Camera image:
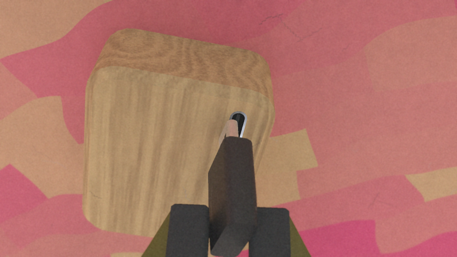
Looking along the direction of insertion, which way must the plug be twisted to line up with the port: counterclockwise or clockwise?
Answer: counterclockwise

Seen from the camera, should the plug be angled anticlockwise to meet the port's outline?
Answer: Yes

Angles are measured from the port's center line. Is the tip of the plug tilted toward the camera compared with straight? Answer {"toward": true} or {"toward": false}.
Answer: {"toward": true}

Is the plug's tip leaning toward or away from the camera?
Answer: It's leaning toward the camera.

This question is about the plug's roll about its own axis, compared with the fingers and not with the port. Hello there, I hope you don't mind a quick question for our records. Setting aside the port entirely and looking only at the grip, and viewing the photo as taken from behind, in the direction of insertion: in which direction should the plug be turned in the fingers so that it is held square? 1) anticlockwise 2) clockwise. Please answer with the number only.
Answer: 1

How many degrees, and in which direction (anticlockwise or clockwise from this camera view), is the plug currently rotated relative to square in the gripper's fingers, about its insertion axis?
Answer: 15.3°, clockwise

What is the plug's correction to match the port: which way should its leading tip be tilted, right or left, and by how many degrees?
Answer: Right, 2.6 degrees

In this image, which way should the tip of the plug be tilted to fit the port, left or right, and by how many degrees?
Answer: Right, 2.6 degrees

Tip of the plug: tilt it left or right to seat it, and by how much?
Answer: Right by 2.6°

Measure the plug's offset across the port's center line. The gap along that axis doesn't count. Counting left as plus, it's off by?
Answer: 1.7 mm
